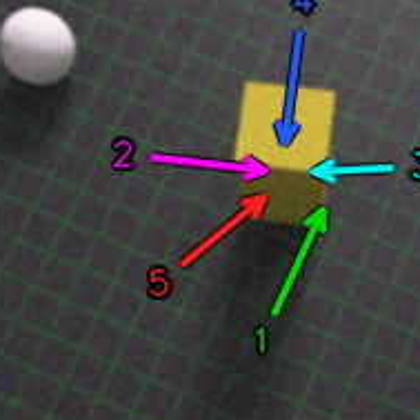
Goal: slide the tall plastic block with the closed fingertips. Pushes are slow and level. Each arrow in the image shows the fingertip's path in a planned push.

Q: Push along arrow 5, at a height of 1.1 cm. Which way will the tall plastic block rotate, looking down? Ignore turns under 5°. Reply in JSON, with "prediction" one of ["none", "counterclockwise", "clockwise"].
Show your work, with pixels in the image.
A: The push goes from (183, 263) to (263, 197).
In the image, it goes mostly right.
The center of mass is at (287, 161). Projected to the push's height, it's at (289, 181).
The push's line passes through the center of mass.
Pushing right, through the center of mass, slides it with almost no turn.
Answer: {"prediction": "none"}
